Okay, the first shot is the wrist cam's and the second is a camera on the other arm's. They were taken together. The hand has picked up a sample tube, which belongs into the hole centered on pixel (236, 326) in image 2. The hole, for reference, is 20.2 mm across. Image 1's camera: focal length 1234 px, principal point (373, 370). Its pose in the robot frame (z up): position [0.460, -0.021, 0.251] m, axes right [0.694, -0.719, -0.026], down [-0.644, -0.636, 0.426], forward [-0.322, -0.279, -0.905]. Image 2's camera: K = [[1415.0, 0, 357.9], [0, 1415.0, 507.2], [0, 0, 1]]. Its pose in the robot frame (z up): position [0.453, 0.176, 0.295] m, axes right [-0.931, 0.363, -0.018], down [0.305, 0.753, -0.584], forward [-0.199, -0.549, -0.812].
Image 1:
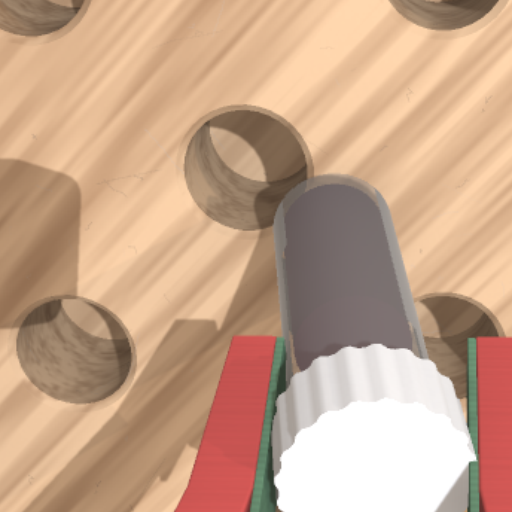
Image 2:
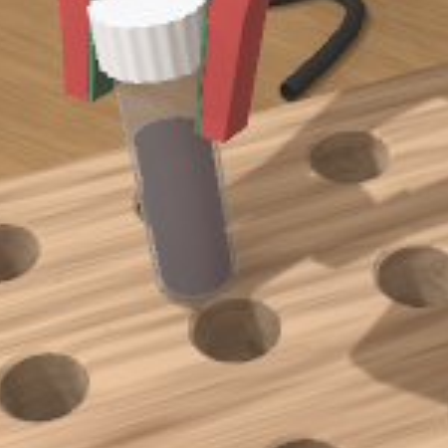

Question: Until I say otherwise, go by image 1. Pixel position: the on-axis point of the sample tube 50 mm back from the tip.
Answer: (362, 401)
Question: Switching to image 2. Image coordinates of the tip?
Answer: (198, 279)
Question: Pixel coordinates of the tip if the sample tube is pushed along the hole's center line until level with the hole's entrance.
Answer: (198, 285)
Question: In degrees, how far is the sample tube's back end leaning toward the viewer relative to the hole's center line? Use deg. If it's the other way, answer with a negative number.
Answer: -11
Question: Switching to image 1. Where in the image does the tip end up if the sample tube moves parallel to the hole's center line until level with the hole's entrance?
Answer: (333, 221)
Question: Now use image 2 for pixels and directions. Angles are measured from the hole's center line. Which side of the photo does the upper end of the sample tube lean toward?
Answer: The left.
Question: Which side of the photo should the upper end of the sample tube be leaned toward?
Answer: The right.
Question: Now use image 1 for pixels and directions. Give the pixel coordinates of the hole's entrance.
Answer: (244, 173)
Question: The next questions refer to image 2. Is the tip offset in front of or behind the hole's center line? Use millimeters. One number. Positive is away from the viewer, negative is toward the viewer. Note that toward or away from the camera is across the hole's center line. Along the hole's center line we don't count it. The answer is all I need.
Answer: 14.5
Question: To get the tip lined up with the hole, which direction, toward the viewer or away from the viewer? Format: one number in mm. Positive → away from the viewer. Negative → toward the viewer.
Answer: -14.5
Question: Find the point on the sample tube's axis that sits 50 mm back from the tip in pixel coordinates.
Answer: (161, 78)
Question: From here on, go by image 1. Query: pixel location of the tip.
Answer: (332, 225)
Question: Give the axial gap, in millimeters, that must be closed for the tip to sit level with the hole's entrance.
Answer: 1.9 mm
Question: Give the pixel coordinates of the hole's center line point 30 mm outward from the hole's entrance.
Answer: (219, 234)
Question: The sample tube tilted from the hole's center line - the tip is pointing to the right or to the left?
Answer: Left
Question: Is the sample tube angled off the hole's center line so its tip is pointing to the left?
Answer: Yes
